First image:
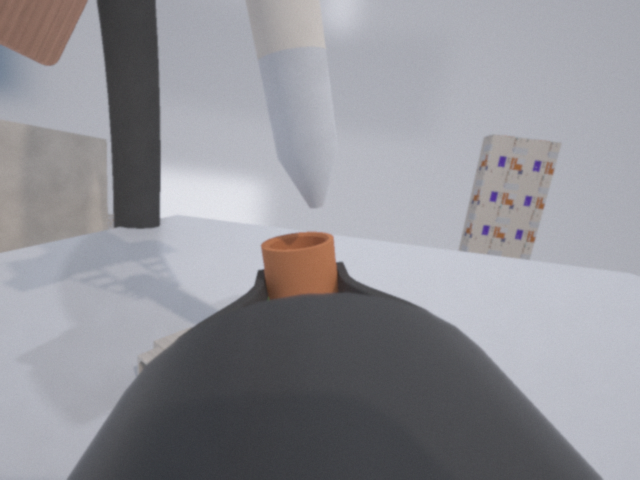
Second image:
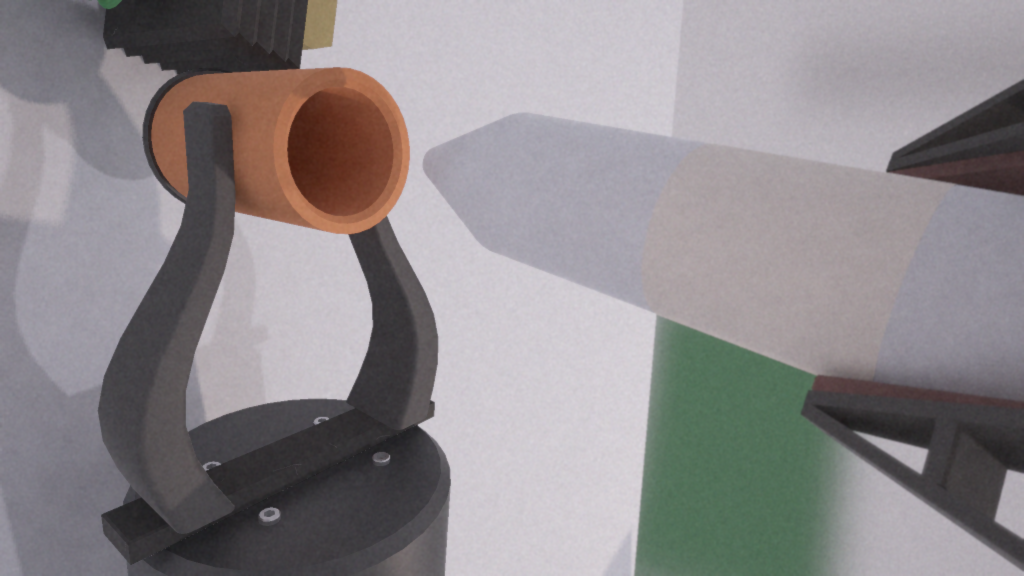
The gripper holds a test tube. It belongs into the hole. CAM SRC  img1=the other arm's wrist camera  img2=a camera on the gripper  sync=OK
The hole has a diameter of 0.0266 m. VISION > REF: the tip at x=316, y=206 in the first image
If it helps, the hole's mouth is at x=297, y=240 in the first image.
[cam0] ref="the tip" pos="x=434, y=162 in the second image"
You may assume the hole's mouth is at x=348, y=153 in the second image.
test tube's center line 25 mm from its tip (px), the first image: x=307, y=149
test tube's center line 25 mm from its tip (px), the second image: x=523, y=187
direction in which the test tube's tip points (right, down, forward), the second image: [-0.72, -0.30, 0.62]
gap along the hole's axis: 15.0 mm
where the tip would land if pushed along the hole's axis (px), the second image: x=387, y=158
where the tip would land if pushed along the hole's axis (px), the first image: x=319, y=238

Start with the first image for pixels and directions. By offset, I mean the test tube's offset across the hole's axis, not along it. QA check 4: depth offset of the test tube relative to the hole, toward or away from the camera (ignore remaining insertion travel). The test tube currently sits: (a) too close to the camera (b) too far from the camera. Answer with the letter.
a

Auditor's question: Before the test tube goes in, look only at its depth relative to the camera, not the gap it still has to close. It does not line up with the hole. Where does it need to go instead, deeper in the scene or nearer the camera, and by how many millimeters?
Deeper in the scene, 1.1 mm

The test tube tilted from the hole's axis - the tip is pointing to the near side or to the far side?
far side

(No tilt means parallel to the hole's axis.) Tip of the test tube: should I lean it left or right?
Left.

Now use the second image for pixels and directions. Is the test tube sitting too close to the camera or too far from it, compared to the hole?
Too far

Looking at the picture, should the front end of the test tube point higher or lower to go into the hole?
lower
